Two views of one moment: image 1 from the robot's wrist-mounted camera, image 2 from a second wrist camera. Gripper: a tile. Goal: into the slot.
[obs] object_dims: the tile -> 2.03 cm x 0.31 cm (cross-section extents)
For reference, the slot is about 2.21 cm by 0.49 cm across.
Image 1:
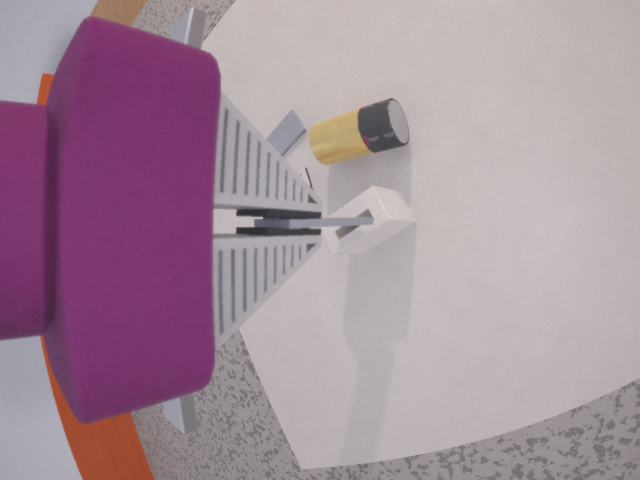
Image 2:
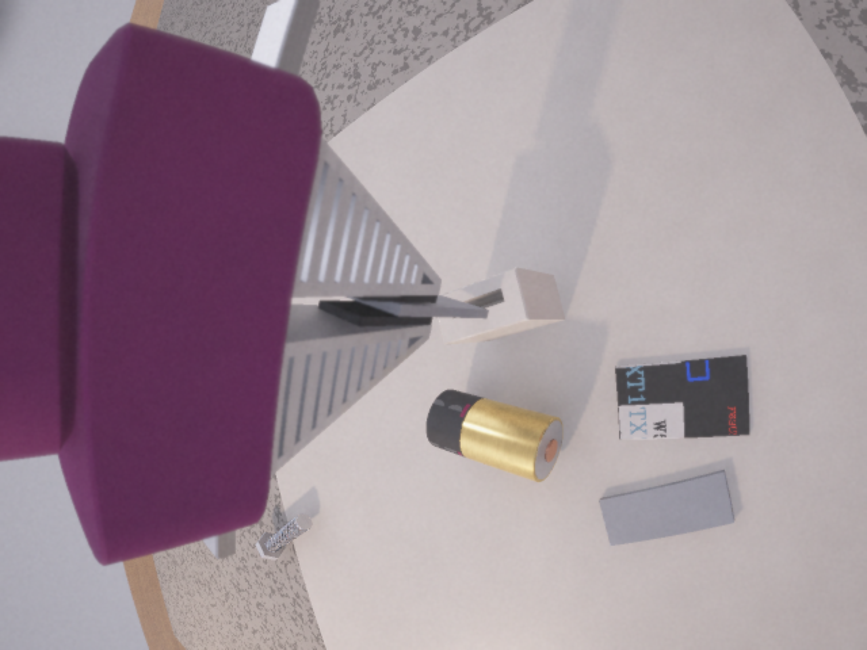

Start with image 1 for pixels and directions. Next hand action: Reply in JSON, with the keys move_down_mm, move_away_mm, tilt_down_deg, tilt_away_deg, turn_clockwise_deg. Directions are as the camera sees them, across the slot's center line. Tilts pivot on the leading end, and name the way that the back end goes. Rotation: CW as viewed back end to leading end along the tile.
{"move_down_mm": 1.9, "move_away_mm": 3.3, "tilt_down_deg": -2, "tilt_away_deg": -5, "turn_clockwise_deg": -31}
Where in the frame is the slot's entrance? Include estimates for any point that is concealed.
[352, 224]
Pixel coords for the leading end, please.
[355, 220]
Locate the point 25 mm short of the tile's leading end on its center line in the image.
[319, 221]
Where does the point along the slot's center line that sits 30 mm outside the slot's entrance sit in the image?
[313, 223]
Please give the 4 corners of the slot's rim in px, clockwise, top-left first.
[334, 231], [368, 208], [372, 217], [338, 240]
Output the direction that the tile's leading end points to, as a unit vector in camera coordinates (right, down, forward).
[0.68, -0.07, 0.73]
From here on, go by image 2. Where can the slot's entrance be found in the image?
[476, 303]
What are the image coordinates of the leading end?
[463, 306]
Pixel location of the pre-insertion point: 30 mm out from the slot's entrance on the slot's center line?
[422, 301]
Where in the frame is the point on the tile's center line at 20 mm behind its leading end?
[432, 304]
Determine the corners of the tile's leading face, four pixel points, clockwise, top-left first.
[440, 295], [489, 310], [487, 318], [438, 303]
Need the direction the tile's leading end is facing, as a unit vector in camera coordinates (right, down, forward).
[0.53, -0.01, 0.84]
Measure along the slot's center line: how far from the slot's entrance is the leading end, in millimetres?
3 mm
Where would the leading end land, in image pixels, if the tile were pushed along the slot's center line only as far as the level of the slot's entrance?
[467, 306]
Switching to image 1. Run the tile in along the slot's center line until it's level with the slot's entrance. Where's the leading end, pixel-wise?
[358, 220]
